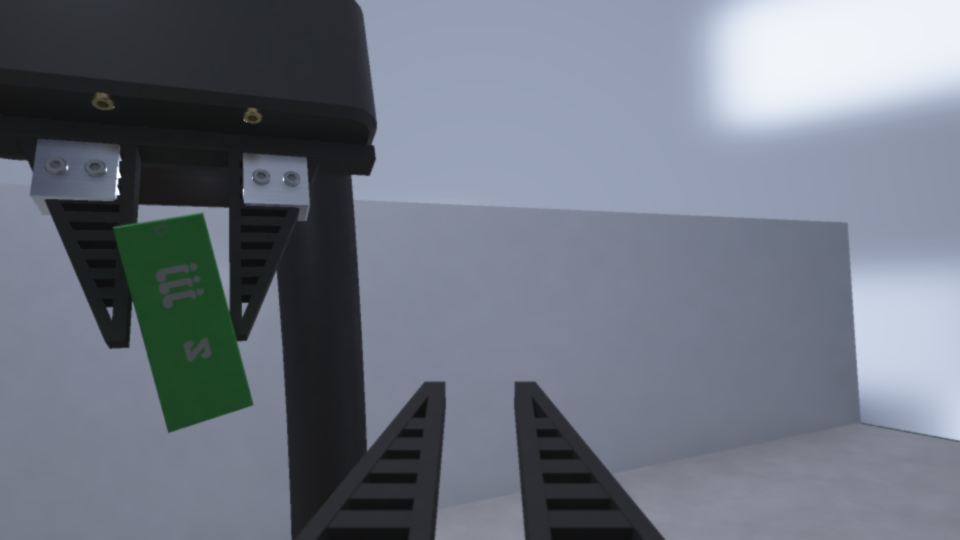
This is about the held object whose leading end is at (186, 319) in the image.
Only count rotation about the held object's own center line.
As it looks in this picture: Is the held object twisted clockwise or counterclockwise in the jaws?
counterclockwise
